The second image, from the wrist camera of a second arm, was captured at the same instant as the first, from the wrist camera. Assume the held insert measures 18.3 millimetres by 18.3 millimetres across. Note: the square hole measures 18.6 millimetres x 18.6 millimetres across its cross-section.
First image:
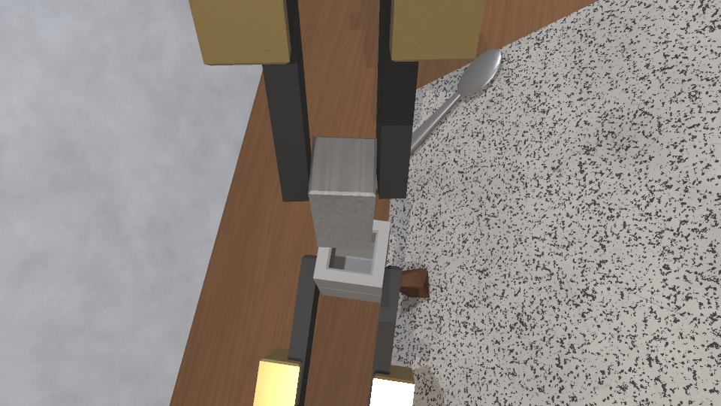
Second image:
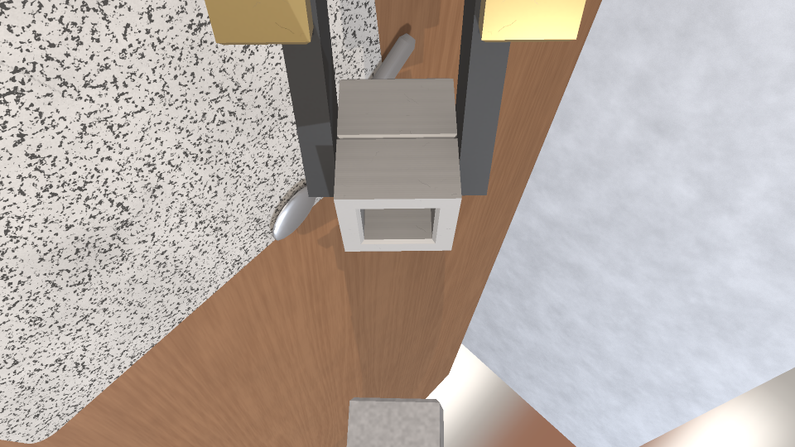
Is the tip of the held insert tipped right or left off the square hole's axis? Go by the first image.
left
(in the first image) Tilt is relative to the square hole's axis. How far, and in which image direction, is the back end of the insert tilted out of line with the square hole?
3.3° to the right
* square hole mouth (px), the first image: (352, 249)
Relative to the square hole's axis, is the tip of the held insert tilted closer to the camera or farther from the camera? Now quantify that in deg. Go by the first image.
2.7° closer
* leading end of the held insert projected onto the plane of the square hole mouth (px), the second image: (397, 221)
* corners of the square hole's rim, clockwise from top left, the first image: (335, 227), (376, 232), (370, 272), (328, 267)
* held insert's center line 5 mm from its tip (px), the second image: (398, 426)
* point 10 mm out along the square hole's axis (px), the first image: (351, 242)
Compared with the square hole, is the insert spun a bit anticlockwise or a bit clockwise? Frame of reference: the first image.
anticlockwise
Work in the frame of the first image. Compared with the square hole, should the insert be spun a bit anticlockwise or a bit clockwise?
clockwise
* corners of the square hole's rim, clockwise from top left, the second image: (359, 210), (435, 210), (432, 242), (364, 242)
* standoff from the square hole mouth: 44.2 mm
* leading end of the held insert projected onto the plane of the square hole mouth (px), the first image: (351, 257)
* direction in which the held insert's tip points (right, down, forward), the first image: [-0.02, 0.42, 0.91]
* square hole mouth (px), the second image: (397, 227)
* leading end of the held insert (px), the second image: (399, 402)
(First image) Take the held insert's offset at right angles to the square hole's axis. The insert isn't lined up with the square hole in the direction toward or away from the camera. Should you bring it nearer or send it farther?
Farther
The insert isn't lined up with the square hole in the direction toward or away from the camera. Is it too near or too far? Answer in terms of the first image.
Too near
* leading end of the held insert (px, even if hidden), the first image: (345, 224)
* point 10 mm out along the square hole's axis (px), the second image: (398, 263)
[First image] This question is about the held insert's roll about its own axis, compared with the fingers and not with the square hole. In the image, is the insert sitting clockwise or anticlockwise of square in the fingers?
clockwise
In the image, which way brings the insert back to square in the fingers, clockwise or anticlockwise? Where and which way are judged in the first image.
anticlockwise
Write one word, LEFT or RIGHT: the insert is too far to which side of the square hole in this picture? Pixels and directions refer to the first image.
LEFT
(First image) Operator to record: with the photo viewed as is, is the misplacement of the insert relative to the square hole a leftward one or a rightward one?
Leftward
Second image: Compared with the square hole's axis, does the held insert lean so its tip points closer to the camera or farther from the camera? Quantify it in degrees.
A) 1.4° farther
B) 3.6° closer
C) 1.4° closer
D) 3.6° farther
B
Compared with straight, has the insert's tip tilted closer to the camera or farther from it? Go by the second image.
Closer to the camera.
